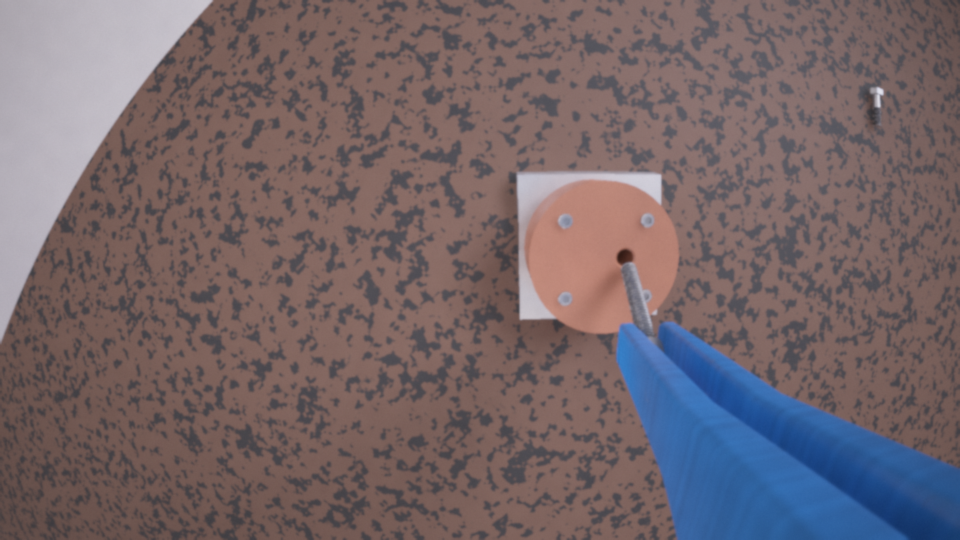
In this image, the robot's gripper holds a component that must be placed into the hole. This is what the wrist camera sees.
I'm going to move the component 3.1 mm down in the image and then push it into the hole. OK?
No. That move goes the wrong way. Swing the component's tail end 29.7° up in the image, pivoting on its tip. Move the component 3.1 mm up in the image. Then slide it straight in.
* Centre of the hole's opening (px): (625, 258)
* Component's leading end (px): (628, 268)
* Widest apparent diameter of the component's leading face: 16 px
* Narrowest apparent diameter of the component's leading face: 11 px
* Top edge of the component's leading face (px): (629, 262)
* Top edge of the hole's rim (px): (625, 249)
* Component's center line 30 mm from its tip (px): (643, 330)
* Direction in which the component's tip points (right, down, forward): [0.05, -0.66, 0.75]
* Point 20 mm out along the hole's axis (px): (641, 269)
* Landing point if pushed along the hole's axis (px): (625, 266)
